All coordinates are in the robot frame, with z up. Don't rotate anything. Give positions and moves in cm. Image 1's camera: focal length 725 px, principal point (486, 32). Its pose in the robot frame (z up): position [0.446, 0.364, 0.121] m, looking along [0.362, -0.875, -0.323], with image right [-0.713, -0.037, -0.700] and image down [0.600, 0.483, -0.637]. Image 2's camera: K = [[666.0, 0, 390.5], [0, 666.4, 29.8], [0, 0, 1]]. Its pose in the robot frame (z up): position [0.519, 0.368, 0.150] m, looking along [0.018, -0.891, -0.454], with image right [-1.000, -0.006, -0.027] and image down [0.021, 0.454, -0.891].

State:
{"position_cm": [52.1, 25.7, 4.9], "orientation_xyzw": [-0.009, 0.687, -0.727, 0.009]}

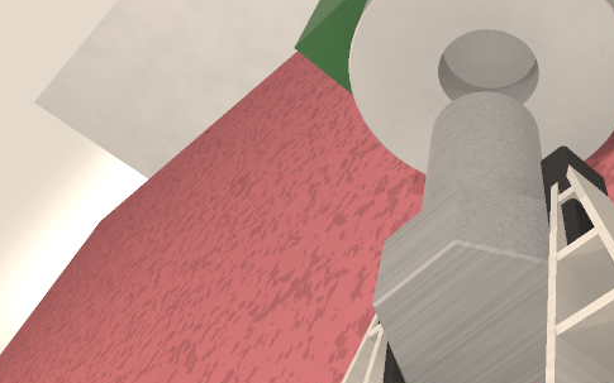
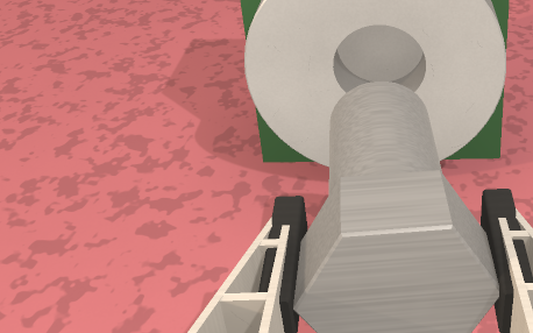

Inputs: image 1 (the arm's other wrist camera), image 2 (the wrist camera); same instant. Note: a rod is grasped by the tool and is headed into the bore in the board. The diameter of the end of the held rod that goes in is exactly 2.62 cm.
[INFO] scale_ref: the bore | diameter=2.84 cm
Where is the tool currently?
[52.1, 25.7, 4.9]

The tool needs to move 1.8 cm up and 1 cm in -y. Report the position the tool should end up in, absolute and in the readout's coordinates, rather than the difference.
[52.1, 24.7, 6.7]
